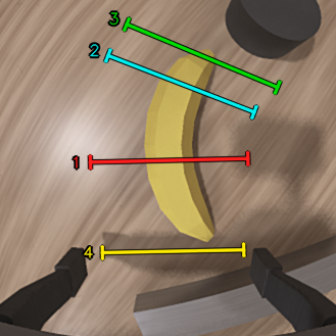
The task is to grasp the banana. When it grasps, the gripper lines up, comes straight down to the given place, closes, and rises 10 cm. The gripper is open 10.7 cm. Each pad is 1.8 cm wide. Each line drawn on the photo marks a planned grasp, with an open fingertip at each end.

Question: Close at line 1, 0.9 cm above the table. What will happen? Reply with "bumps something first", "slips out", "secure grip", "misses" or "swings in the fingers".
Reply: secure grip
